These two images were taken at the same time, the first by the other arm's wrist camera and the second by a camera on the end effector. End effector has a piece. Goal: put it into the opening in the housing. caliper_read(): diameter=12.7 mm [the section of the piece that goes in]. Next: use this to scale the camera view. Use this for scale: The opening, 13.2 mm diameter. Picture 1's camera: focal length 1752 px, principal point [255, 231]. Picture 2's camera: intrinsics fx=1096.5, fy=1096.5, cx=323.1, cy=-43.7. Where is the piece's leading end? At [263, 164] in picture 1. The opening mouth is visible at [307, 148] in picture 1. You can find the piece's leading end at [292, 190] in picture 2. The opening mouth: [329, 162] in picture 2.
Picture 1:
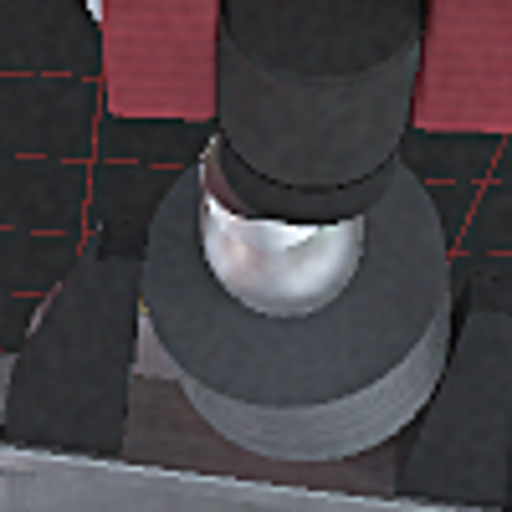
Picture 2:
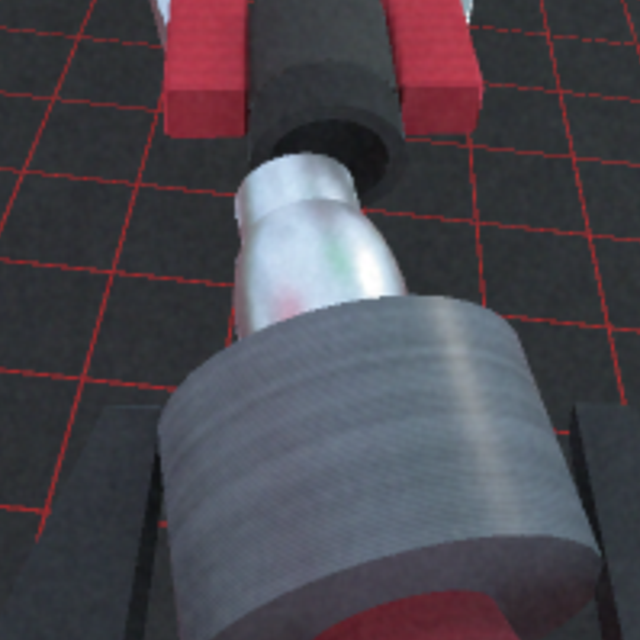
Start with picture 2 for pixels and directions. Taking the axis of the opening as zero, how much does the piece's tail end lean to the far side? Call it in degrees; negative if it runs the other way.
5
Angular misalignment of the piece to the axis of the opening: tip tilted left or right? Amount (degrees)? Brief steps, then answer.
Tip at [292, 190]
30 mm back along its center line: [360, 468]
If it were straight, that would be at [306, 461]
The difference has a component of 52.9 px right
At about 11.69 px/mm, that's 52.9 / 11.69 = 4.5 mm
Its tail end leans asin(4.5 / 30) = 9° that way, so its tip points left
Answer: left, 9 deg
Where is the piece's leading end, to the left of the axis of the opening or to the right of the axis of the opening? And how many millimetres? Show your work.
Tip at [292, 190], opening at [329, 162]
Gap along the axis ≈ 3.7 mm
Pushed straight in, it lands at [291, 164]
Its miss has a component of 37.5 px left
Scale that way ≈ 9.15 px/mm
Offset = 37.5 / 9.15 = 4.1 mm
Answer: left, 4.1 mm
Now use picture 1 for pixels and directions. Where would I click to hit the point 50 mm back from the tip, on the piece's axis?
[315, 346]
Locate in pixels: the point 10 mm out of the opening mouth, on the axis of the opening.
[302, 200]
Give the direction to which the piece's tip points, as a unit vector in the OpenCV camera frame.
[-0.13, -0.41, -0.90]
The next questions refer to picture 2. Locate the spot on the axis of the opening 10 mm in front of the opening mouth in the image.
[335, 235]
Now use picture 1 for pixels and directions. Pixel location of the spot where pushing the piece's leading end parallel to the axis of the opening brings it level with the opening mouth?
[265, 144]
